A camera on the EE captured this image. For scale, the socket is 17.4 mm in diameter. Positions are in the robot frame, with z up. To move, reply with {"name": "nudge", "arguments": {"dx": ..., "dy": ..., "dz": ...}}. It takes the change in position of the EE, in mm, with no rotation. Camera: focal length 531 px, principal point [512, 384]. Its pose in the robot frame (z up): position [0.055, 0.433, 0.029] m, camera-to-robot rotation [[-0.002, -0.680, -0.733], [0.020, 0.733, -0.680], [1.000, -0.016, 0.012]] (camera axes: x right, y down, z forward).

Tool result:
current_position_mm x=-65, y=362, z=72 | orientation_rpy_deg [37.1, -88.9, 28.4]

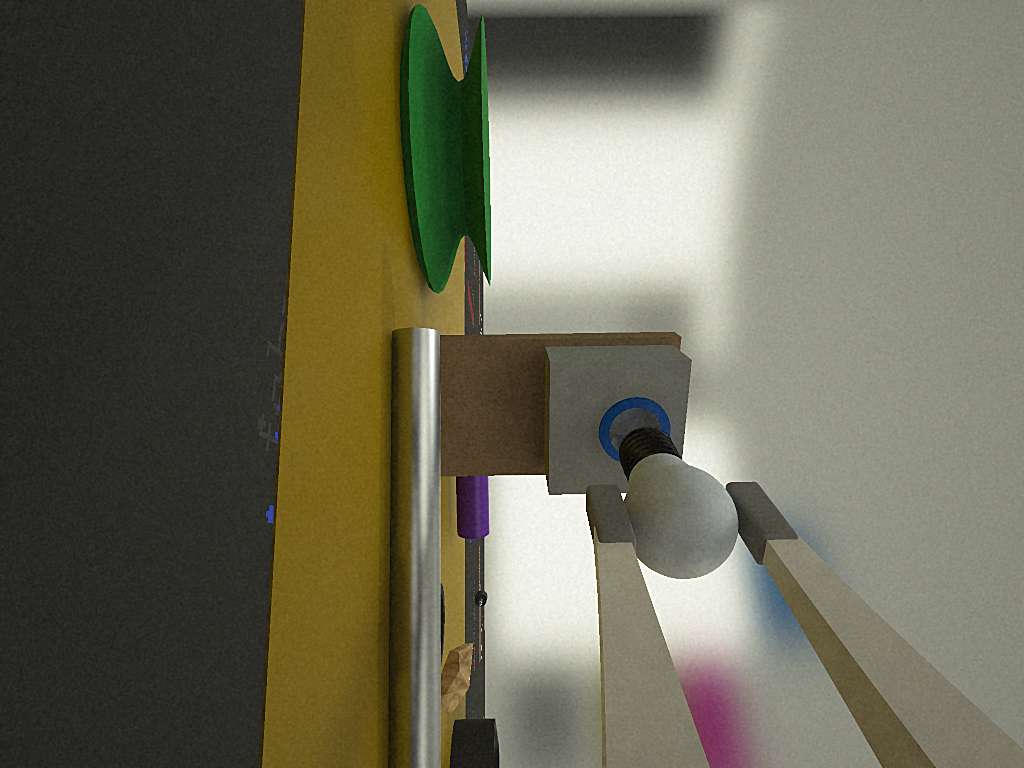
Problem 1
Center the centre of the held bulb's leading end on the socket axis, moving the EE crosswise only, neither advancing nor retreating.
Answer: {"name": "nudge", "arguments": {"dx": -1, "dy": 1, "dz": 1}}
